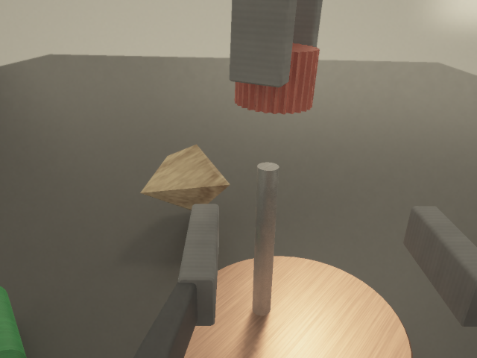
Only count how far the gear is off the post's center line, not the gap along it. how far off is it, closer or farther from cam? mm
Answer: farther, 12 mm
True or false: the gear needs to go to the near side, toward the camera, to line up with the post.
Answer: True
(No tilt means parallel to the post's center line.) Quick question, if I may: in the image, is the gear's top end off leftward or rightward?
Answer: It is off 2° rightward.
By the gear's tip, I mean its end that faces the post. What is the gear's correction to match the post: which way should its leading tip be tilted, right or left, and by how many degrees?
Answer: Right, 2 degrees
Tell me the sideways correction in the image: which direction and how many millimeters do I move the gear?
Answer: Left, 1 mm
